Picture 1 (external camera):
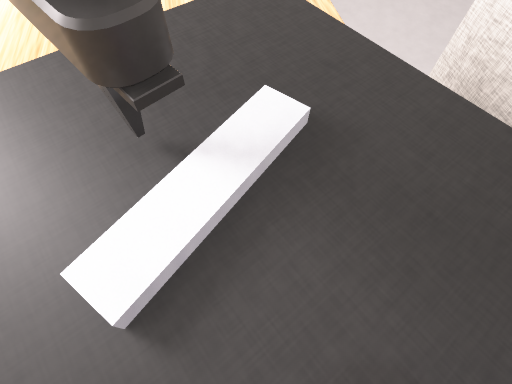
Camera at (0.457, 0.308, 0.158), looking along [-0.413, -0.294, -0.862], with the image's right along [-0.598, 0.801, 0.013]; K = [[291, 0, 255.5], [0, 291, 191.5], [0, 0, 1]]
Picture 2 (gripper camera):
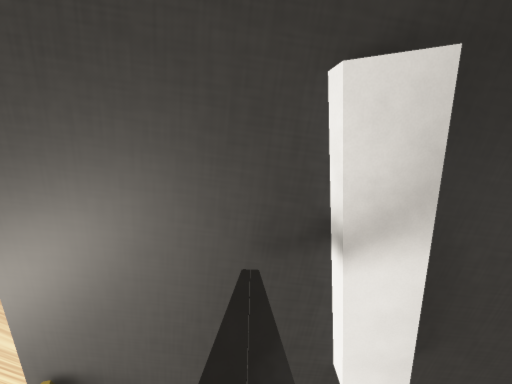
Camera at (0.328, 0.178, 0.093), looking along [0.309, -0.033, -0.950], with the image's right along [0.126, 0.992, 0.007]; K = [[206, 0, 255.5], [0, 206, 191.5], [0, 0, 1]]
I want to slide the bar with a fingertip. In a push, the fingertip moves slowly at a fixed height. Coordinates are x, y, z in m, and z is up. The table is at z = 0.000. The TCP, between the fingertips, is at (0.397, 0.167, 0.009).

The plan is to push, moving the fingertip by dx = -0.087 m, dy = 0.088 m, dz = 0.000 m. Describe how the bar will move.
It slides, and turns clockwise by about 20° (seen from above).
